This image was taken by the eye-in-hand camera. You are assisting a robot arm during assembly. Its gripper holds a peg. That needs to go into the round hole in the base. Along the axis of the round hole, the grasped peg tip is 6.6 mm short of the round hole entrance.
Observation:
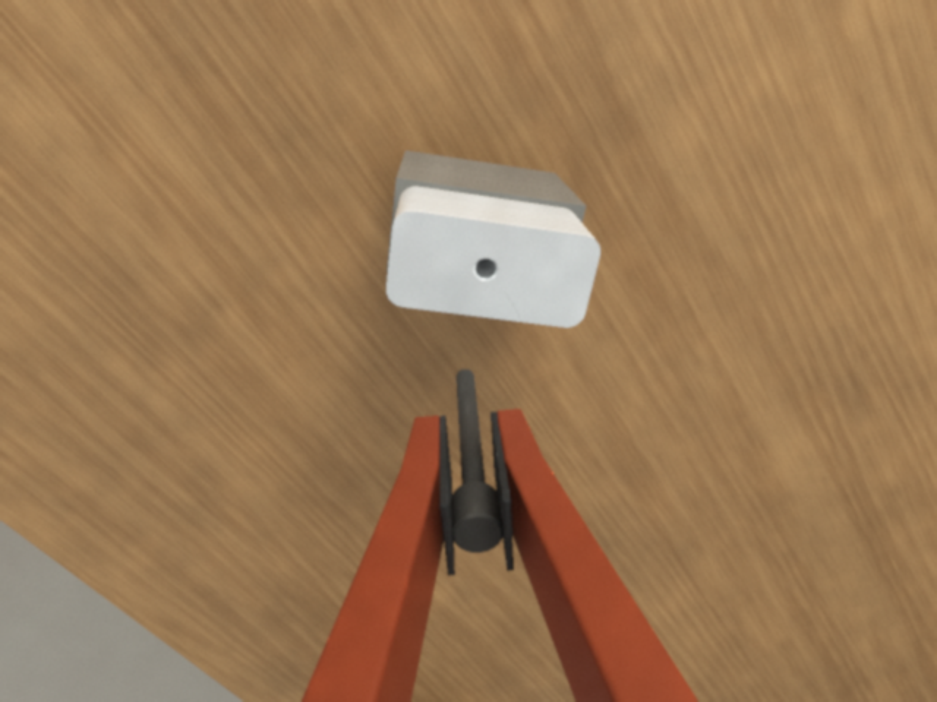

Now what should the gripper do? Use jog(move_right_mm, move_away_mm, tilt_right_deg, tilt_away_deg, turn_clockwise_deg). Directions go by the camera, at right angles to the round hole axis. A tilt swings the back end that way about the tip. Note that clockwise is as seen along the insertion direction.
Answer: jog(9.3, -27.1, 0, 0, 0)

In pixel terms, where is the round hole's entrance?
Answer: (485, 269)

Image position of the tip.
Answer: (465, 376)

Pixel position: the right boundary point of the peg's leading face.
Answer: (474, 375)

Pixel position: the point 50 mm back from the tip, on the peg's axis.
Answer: (474, 496)

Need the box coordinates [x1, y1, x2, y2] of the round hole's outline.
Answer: [475, 259, 496, 279]

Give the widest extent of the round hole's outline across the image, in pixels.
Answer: 21 px

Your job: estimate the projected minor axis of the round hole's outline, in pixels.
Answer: 20 px

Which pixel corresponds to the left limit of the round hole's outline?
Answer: (475, 270)

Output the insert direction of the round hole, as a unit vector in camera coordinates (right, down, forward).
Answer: [-0.04, -0.44, 0.90]

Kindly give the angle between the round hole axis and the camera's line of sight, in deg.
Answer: 19°

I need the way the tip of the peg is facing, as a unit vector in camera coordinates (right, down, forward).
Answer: [-0.04, -0.44, 0.90]

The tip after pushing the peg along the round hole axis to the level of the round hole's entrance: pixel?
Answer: (464, 365)

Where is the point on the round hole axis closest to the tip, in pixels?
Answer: (487, 277)
